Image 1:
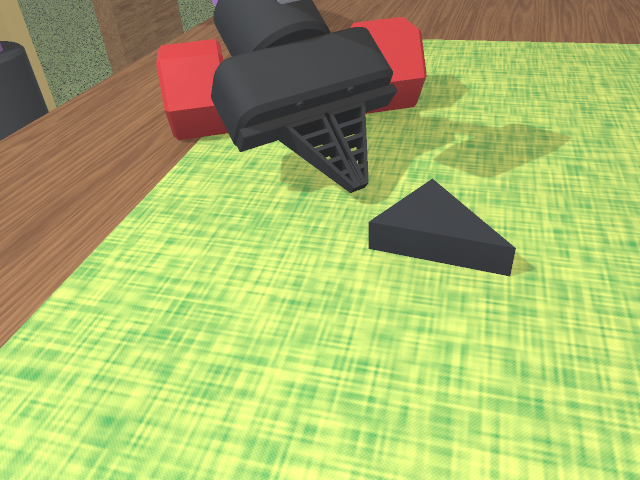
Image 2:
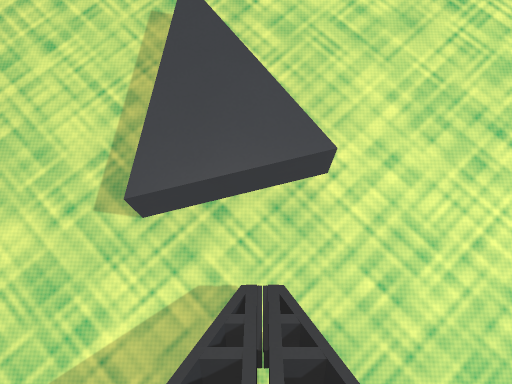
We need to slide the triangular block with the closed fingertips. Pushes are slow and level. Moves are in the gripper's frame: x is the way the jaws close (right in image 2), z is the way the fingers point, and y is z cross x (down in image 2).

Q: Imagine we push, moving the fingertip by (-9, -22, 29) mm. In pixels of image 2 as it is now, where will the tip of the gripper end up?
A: (230, 156)

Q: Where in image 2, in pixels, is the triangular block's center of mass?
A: (217, 115)

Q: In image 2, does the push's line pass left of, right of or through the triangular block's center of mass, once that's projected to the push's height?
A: Through it

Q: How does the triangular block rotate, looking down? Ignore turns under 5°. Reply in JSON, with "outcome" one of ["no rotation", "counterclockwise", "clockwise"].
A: {"outcome": "no rotation"}

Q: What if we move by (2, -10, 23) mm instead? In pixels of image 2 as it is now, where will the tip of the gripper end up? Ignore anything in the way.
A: (267, 205)

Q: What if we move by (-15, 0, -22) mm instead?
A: (186, 378)
